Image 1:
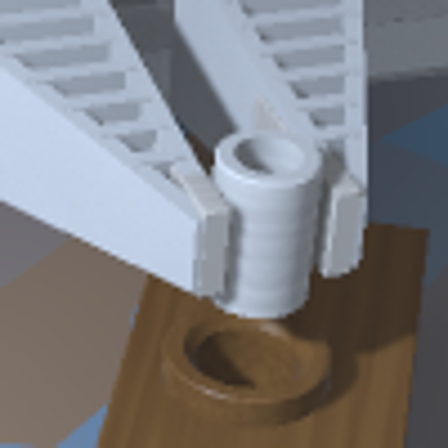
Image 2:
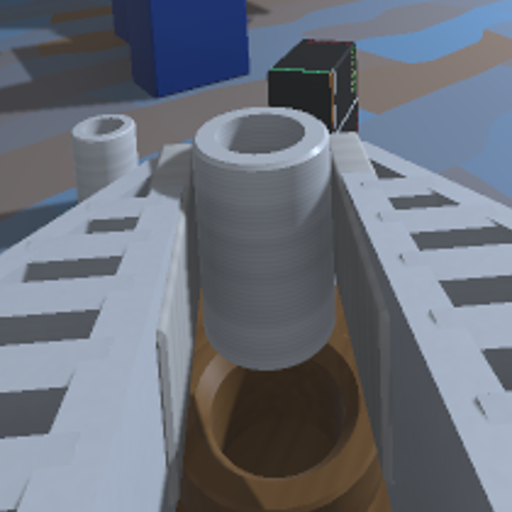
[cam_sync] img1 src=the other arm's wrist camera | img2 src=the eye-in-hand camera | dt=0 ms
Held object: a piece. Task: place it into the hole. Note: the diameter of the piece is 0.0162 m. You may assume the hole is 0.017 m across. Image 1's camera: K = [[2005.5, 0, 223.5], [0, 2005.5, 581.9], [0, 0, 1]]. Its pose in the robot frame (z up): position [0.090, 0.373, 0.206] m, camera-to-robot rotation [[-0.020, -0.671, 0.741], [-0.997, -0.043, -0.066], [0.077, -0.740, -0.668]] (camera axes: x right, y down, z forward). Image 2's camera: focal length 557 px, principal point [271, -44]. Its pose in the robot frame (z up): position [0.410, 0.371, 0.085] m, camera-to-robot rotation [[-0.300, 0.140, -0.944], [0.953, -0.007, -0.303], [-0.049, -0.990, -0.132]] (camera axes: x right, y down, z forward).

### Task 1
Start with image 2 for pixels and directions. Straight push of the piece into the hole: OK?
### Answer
Yes. It's lined up and straight, so guide it straight in.
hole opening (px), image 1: [248, 349]
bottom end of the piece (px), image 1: [255, 288]
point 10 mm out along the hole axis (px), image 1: [253, 296]
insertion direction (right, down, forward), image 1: [-0.08, 0.74, 0.67]
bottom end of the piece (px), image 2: [269, 313]
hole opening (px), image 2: [276, 394]
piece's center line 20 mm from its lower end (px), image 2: [261, 160]
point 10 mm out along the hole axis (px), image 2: [272, 322]
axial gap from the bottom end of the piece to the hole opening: 11 mm
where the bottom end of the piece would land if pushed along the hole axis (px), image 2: [274, 395]
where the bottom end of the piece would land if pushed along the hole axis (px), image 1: [249, 348]

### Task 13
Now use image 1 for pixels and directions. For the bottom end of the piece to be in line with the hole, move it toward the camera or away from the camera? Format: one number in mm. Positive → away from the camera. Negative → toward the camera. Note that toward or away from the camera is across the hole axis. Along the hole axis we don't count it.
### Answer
0
